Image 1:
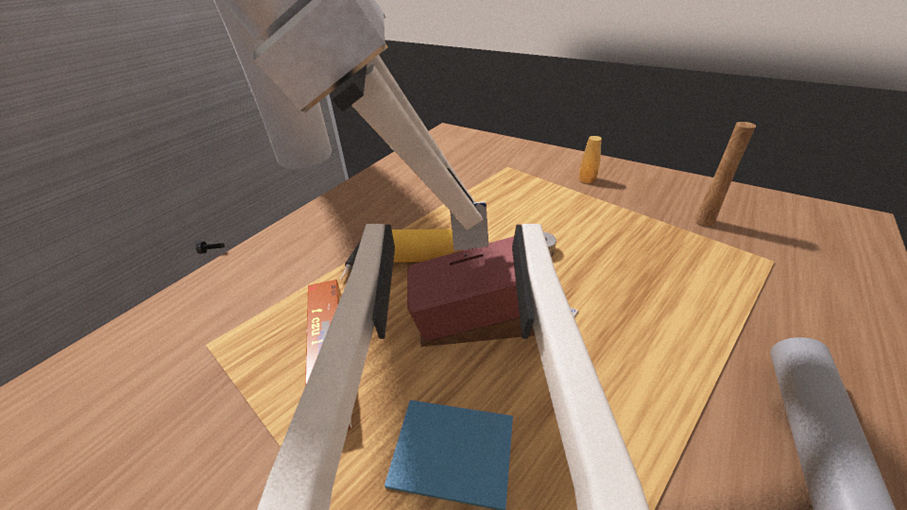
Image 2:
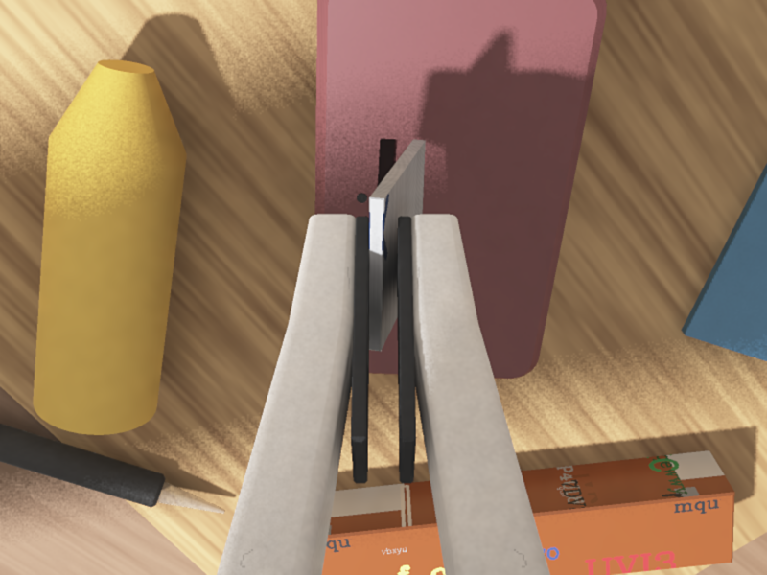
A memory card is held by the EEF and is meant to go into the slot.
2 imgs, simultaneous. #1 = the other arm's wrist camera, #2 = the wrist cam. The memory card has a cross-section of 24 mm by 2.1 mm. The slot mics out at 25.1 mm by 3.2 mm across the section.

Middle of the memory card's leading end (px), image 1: (471, 248)
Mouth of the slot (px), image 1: (466, 259)
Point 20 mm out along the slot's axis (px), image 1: (459, 238)
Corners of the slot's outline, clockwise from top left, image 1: (449, 262), (483, 253), (483, 256), (449, 265)
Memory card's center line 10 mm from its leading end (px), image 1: (470, 234)
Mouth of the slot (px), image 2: (385, 198)
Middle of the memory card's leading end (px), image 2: (416, 206)
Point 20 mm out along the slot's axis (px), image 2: (385, 257)
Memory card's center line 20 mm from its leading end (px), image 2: (392, 247)
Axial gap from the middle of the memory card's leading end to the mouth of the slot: 0.0129 m
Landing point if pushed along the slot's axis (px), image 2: (414, 170)
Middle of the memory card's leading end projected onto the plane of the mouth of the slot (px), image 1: (475, 261)

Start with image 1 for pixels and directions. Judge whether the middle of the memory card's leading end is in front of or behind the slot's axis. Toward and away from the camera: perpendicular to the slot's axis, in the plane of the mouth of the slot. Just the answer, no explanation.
In front

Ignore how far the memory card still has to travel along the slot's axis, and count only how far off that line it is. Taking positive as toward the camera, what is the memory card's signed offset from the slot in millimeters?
+5.7 mm

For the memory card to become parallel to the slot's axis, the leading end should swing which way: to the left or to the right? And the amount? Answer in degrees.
12° right

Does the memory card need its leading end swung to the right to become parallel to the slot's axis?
Yes

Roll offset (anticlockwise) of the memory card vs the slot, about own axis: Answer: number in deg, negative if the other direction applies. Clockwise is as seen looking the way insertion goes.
3

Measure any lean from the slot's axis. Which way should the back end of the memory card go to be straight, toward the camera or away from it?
Toward the camera, by 13°.

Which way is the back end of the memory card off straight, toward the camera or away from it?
Away from the camera, by 13°.
